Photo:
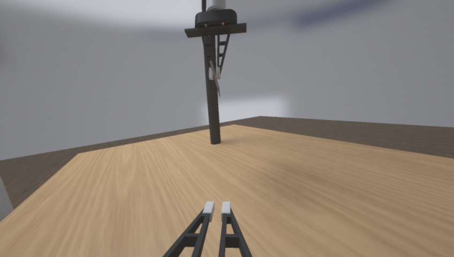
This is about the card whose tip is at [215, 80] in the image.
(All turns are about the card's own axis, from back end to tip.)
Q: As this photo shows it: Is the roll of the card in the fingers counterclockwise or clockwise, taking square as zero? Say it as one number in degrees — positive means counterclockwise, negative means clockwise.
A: 11
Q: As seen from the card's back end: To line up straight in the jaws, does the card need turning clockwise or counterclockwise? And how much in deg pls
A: 11 degrees counterclockwise
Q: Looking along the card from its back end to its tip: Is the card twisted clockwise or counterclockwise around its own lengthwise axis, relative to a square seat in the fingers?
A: clockwise
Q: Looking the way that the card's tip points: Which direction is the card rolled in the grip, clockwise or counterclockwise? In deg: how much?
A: 11 degrees clockwise
